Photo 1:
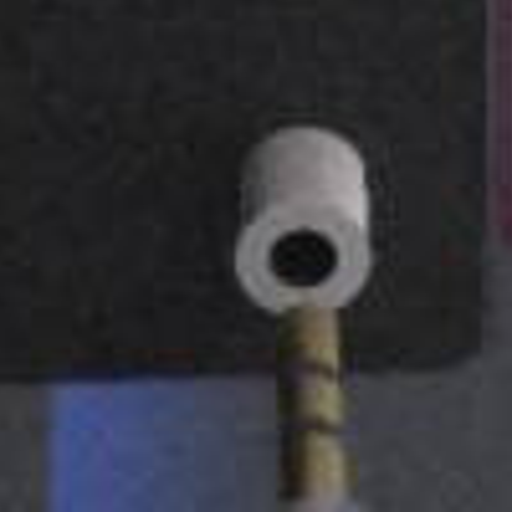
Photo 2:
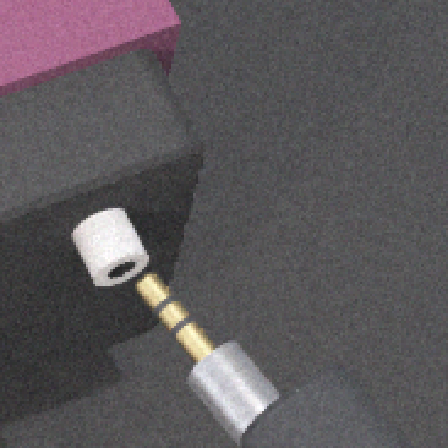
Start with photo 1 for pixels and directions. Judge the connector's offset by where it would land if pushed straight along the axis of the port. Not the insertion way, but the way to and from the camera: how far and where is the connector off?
2.0 mm too far from the camera
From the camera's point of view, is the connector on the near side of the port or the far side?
The far side.
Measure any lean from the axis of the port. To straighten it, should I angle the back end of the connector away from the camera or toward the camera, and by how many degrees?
Toward the camera, 12 degrees
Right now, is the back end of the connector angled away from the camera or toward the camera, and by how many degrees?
Away from the camera, 12 degrees
